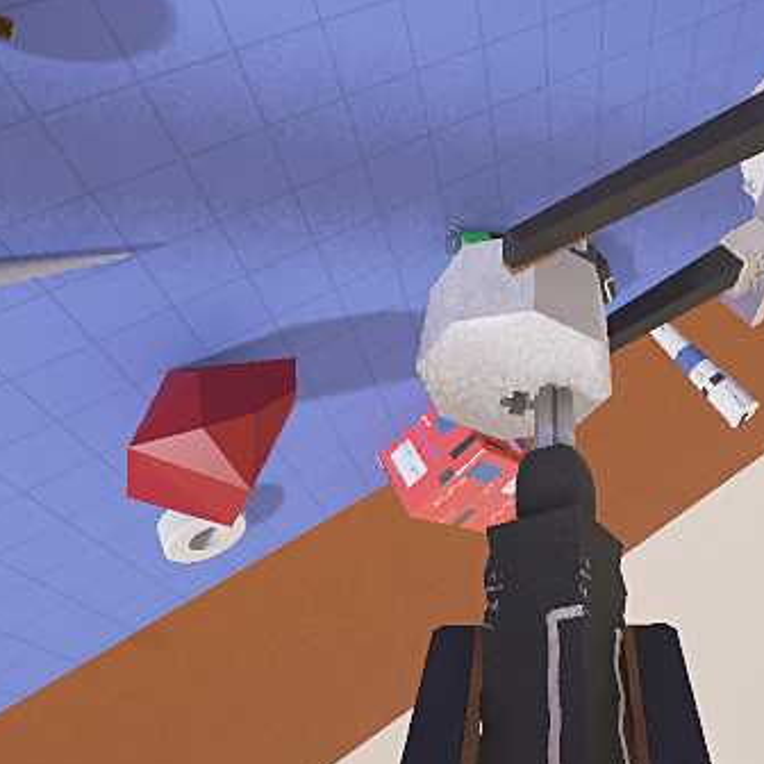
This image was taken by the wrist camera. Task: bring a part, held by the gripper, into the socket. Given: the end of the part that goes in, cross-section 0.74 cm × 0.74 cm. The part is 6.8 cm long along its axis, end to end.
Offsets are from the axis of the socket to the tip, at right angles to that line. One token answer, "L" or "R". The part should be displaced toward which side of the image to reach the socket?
L
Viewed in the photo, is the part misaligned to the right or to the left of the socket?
Right
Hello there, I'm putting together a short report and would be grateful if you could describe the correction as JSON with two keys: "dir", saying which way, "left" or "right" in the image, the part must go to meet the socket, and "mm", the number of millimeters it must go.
{"dir": "left", "mm": 7.1}
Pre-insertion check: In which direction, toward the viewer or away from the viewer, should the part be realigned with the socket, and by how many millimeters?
Away from the viewer, 4.1 mm
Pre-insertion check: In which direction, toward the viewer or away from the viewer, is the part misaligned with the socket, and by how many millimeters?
Toward the viewer, 4.1 mm
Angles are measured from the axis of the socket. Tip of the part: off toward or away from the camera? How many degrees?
Toward, 6°
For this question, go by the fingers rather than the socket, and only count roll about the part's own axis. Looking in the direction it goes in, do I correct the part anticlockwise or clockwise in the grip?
clockwise
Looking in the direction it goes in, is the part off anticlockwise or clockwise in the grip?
anticlockwise
